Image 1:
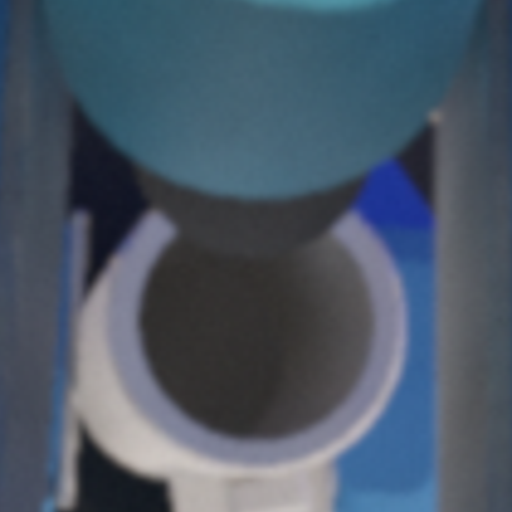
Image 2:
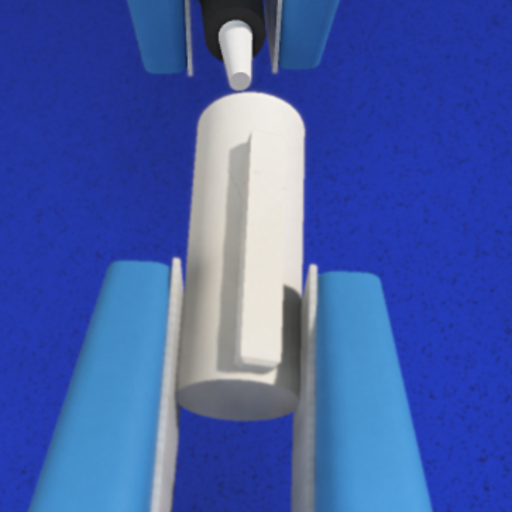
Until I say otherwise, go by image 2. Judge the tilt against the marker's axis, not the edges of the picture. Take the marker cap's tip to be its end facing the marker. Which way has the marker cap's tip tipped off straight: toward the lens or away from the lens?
Toward the lens, by 7.6°.
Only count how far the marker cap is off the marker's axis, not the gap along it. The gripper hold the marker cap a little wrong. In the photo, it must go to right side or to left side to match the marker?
Left side
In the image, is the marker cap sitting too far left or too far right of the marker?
Right
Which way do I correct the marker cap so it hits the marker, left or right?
left
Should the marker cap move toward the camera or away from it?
away
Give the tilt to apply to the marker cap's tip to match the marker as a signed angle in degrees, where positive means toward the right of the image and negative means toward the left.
-7.4°
